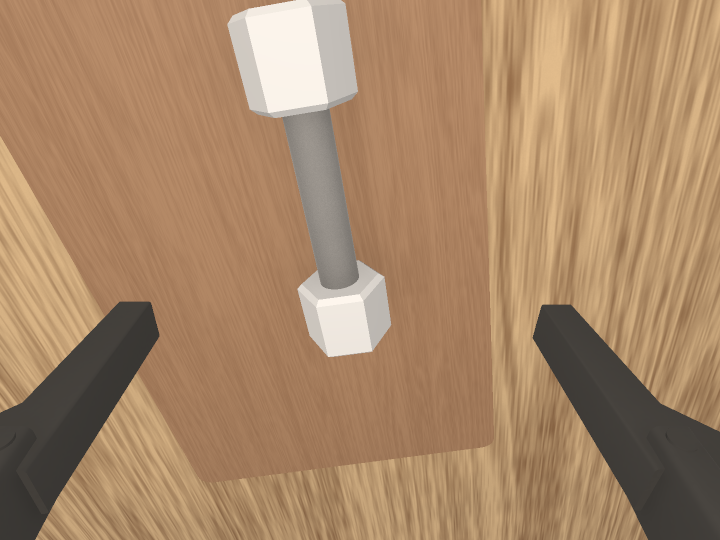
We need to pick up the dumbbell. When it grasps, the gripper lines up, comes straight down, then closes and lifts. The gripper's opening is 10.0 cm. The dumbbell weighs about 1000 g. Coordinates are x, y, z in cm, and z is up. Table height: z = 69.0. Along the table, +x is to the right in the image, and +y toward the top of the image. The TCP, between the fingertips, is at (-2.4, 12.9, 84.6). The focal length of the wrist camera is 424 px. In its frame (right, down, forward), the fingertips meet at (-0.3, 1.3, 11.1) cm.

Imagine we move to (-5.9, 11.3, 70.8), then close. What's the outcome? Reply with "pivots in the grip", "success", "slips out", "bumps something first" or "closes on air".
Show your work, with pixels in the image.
Open fingertips: (200, 197) and (377, 200)
Their height above the table: 1.8 cm
Way in: clear.
The fingers overlap it by 1.8 cm from their tips.
Width at the pads: 2.4 cm
Once gripped, the pads press on it about 5° from head-on.
Weight: about 1000 g
Center of mass: (324, 201), 0.1 cm horizontally from the middle of where it's gripped
The pads can hold that.
Answer: success
